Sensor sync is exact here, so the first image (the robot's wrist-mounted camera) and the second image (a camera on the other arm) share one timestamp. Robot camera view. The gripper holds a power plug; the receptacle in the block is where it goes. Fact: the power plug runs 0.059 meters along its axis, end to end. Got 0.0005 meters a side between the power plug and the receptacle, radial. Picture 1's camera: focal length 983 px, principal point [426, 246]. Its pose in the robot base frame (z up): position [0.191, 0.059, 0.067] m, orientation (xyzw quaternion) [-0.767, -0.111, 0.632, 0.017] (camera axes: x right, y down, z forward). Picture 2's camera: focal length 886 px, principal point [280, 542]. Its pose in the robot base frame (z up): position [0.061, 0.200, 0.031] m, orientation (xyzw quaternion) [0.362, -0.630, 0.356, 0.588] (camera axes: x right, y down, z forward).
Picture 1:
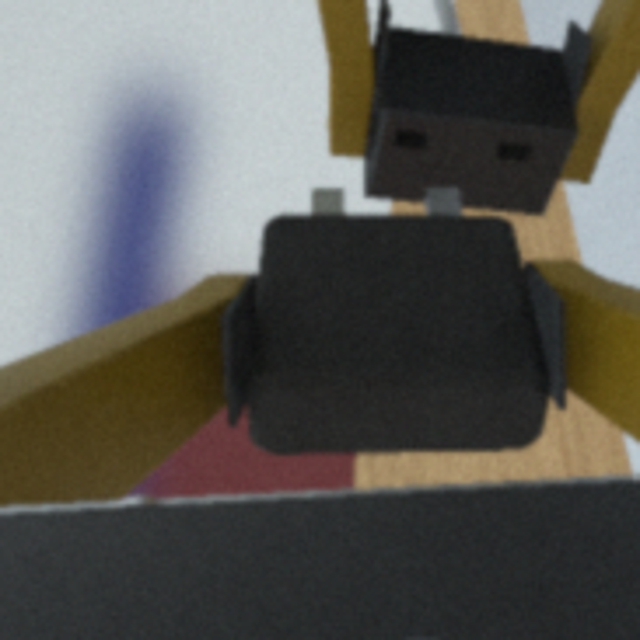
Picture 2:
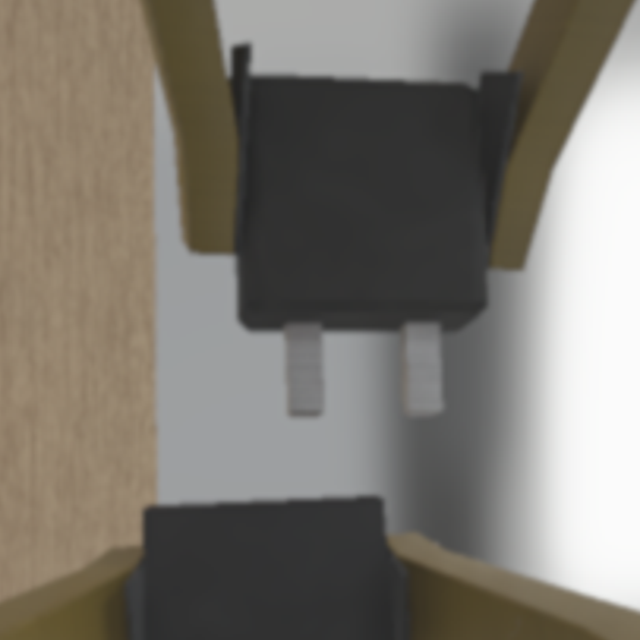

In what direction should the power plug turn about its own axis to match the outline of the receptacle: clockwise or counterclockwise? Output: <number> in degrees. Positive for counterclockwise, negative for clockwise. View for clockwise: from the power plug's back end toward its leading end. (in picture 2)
-7
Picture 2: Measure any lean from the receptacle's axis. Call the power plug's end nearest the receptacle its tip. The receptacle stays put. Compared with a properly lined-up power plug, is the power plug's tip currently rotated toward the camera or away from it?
The tip is rotated 11° away from the camera.
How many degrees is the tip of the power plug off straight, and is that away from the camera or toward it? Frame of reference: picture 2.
11°, away from the camera
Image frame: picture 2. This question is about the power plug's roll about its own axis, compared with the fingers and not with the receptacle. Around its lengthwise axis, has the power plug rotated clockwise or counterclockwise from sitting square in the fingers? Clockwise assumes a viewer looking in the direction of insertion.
clockwise
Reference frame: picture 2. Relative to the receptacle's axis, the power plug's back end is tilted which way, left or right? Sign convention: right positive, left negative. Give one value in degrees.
1
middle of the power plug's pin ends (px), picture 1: [385, 195]
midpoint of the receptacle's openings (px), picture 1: [463, 145]
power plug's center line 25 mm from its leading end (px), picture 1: [390, 276]
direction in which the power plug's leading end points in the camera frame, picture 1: [-0.07, -0.62, 0.78]
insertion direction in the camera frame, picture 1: [-0.04, -0.75, 0.65]
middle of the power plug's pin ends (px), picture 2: [365, 415]
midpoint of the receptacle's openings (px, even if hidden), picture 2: [278, 507]
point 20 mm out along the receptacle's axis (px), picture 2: [272, 402]
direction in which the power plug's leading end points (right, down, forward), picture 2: [0.04, 1.00, -0.02]
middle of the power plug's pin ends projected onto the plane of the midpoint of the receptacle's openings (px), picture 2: [371, 503]
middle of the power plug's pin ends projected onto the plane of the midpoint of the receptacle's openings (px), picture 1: [384, 136]
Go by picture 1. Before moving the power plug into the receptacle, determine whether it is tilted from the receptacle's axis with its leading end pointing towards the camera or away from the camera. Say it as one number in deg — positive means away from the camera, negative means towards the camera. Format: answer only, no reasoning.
11
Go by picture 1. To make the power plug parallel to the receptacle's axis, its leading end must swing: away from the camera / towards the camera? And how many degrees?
11° towards
